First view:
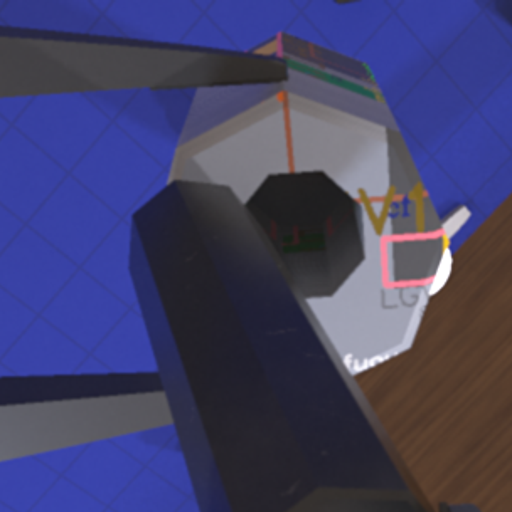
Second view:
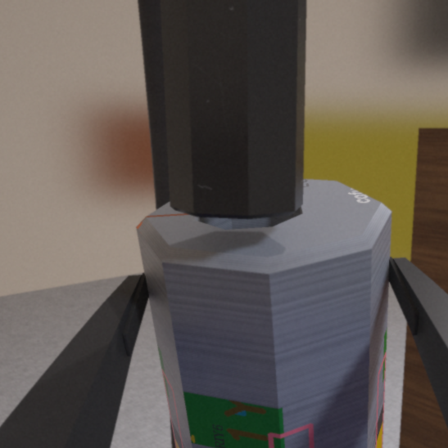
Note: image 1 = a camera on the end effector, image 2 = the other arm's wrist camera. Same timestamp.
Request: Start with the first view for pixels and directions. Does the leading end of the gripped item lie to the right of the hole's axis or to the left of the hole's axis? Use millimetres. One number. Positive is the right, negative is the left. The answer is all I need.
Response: -18.5
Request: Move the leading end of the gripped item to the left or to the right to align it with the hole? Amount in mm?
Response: Right, 18.5 mm
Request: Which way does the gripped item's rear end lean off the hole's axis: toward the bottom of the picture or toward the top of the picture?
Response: Down
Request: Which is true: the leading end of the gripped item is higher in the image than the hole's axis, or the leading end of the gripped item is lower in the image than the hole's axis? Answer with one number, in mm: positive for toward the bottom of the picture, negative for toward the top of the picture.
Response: -0.5
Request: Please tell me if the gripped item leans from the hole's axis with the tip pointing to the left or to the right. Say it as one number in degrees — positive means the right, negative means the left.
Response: -11.0
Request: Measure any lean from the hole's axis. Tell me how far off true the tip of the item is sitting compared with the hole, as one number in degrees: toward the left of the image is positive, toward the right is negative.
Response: 11.0°
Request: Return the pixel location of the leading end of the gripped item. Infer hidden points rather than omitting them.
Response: (195, 246)
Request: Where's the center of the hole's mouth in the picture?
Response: (301, 237)
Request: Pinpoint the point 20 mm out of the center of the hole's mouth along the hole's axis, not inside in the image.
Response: (303, 268)
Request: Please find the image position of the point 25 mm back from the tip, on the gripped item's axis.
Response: (217, 297)
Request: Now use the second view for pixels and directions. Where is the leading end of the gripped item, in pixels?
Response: (238, 209)
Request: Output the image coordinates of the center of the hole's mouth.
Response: (249, 209)
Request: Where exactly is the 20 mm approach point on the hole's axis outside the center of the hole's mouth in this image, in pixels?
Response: (241, 113)
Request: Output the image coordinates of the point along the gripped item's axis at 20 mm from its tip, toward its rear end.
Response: (236, 92)
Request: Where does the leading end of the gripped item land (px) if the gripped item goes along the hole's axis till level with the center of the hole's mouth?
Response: (241, 242)
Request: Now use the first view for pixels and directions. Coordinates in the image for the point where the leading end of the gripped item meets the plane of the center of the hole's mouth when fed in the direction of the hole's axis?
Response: (197, 236)
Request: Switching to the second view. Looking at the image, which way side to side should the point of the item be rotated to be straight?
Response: Right
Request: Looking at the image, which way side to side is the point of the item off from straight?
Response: Left
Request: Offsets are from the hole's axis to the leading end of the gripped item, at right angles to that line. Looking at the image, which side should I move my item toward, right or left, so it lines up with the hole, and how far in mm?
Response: Right, 2.1 mm
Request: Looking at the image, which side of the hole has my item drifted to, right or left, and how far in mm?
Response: Left, 2.1 mm
